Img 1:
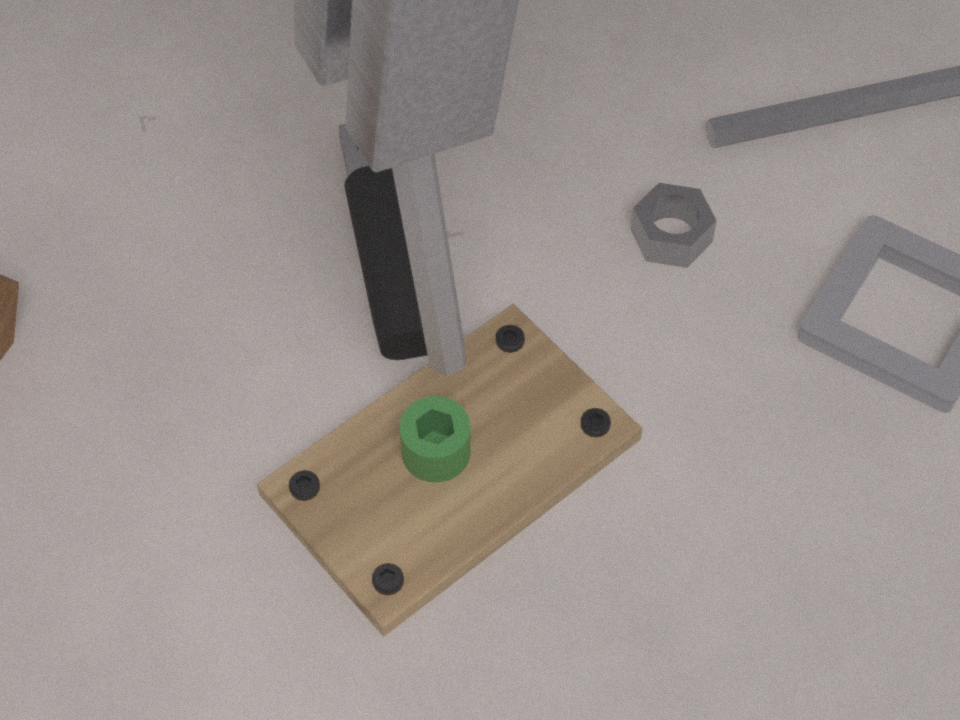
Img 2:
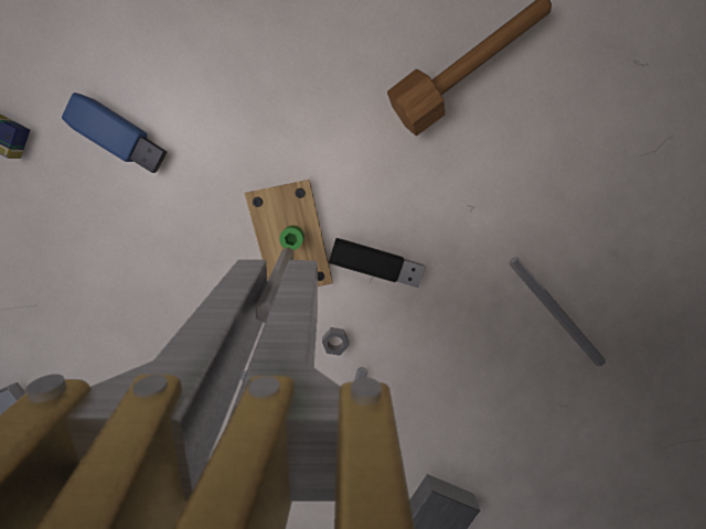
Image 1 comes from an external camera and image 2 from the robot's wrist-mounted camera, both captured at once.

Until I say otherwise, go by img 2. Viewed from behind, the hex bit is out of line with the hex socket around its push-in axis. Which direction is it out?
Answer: Clockwise

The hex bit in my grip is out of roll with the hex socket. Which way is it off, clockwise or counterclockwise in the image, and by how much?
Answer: Clockwise, by 13°.

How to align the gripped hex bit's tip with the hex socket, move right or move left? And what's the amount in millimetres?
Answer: Left, 0.8 mm

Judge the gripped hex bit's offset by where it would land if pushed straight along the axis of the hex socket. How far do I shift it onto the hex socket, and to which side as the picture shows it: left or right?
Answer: 0.8 mm to the left

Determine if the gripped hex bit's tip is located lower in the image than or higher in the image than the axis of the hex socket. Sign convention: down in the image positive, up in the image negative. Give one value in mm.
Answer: 3.1

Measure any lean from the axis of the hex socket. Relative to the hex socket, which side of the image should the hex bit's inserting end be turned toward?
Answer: Right

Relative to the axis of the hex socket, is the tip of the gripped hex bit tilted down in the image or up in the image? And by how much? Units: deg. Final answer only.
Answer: Down, 3°
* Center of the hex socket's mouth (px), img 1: (434, 426)
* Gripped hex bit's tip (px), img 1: (448, 361)
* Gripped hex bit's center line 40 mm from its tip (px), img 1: (418, 189)
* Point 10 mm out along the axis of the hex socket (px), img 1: (433, 394)
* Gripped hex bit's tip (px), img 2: (288, 253)
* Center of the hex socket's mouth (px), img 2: (291, 239)
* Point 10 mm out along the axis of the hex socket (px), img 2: (288, 243)
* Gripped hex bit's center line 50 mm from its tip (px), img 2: (278, 280)
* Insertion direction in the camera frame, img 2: [-0.02, -0.26, 0.97]
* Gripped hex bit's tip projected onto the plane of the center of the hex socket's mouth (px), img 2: (292, 245)
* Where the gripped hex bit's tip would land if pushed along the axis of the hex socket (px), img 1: (449, 414)
